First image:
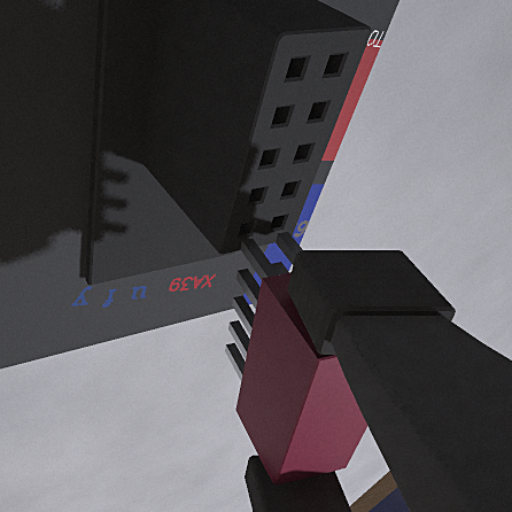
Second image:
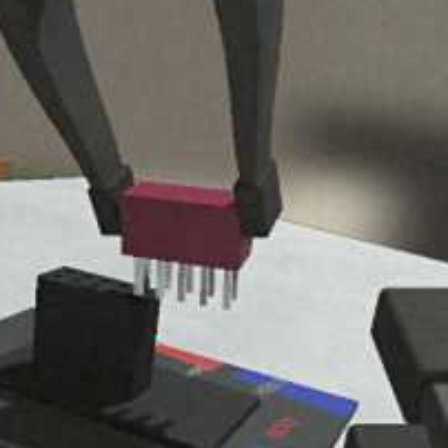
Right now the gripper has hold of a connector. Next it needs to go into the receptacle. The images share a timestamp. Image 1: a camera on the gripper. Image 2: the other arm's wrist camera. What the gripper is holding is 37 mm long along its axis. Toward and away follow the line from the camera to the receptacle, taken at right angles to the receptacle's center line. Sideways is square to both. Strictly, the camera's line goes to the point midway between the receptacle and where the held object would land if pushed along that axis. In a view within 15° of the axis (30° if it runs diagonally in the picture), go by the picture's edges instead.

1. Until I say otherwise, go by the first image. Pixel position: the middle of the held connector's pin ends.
[253, 296]
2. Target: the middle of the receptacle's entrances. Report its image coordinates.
[286, 156]
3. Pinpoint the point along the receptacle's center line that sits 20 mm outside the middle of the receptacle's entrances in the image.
[356, 214]
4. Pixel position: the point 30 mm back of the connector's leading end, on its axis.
[316, 394]
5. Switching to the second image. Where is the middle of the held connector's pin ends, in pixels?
[185, 296]
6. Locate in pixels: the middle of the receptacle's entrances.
[99, 282]
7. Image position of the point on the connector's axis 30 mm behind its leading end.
[187, 213]
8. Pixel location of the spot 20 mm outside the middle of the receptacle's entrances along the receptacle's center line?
[103, 229]
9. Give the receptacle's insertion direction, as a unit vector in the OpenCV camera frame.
[-0.11, 0.93, 0.35]
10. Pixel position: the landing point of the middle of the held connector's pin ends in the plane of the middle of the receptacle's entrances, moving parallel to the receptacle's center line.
[184, 303]
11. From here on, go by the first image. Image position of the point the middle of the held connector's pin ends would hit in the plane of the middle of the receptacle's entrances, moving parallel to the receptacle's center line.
[247, 289]
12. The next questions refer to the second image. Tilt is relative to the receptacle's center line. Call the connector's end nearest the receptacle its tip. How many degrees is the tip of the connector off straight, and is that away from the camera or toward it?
7°, away from the camera
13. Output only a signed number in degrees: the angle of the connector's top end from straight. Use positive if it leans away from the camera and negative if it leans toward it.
-7
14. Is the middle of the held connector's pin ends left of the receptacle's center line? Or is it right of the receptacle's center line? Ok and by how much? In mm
right, 31.3 mm
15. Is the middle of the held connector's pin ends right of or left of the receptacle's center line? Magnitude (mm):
right, 31.3 mm
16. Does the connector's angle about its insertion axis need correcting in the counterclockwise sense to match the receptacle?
No.
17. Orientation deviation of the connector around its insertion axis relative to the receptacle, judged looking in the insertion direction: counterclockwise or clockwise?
counterclockwise
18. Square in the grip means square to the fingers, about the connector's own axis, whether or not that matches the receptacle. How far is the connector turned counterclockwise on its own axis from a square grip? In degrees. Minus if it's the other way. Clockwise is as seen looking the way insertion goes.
+5
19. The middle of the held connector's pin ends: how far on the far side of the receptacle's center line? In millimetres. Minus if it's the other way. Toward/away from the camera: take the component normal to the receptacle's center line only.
-13.7
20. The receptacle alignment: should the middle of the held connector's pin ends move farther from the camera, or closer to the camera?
farther
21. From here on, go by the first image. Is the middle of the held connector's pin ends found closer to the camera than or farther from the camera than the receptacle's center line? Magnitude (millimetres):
farther, 24.1 mm
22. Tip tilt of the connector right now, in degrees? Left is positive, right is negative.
-5°
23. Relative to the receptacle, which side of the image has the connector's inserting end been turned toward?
Right
